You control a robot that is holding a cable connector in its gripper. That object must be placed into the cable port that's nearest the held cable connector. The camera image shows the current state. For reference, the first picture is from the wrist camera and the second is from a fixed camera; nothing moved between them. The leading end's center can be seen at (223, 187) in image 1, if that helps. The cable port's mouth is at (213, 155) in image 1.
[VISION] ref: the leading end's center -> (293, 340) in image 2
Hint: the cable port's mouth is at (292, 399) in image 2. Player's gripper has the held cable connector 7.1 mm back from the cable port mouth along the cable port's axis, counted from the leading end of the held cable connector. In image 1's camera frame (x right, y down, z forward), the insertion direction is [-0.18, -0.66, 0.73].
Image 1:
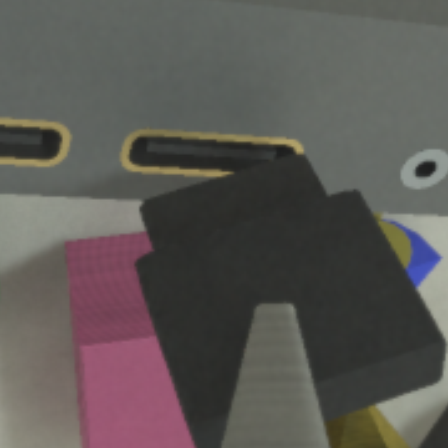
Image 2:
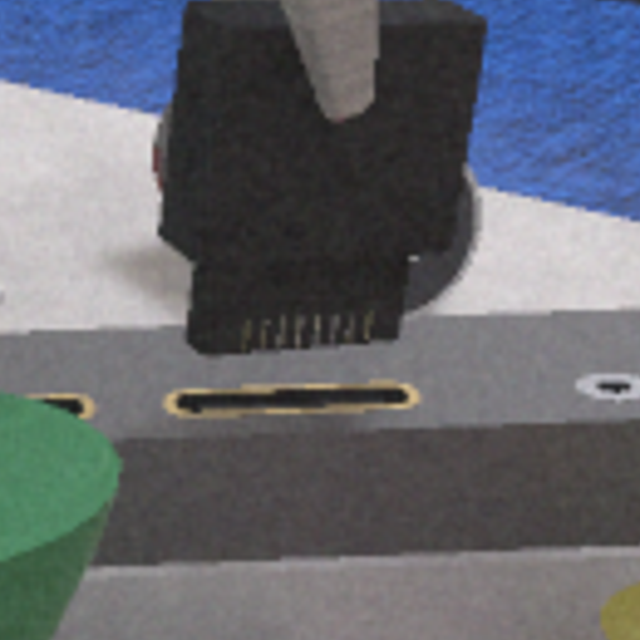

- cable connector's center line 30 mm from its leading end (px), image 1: (300, 354)
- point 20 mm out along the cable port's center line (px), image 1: (244, 249)
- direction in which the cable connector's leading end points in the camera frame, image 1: [-0.28, -0.69, 0.67]
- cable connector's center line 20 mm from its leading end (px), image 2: (316, 167)
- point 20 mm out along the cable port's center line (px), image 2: (293, 227)
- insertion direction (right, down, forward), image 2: [0.02, 0.92, 0.39]
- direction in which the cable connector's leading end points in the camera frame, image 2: [-0.10, 0.90, 0.42]
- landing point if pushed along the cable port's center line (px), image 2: (292, 399)
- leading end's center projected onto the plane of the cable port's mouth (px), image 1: (213, 155)
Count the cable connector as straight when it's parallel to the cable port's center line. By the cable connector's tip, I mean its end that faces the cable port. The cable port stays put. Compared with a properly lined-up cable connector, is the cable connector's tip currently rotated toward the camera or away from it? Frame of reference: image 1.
The tip is rotated 5° toward the camera.
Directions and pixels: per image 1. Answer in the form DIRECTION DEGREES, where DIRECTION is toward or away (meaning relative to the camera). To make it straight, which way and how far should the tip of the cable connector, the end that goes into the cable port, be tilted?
away 5
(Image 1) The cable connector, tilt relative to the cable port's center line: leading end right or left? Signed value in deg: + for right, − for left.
-5
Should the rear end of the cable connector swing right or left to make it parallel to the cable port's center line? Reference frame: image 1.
left
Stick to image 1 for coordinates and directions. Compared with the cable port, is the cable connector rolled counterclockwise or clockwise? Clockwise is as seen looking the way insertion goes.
counterclockwise
